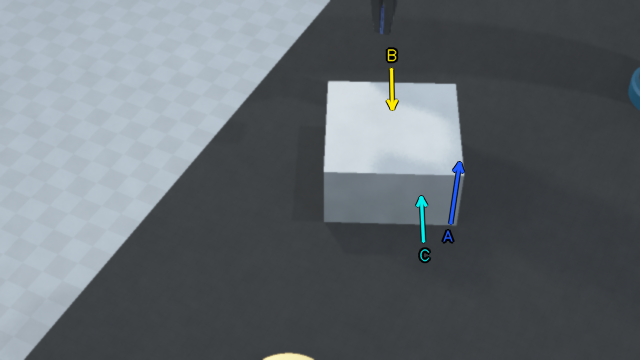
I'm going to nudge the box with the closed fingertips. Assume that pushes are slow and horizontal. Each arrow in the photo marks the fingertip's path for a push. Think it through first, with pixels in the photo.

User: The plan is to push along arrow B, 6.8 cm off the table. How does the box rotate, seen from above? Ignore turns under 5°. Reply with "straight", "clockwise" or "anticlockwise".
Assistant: Center of mass: [390, 151]
Path: [391, 69] to [392, 108]
The line of the push goes through the center of mass.
That leaves almost no lever to turn it.
Answer: straight
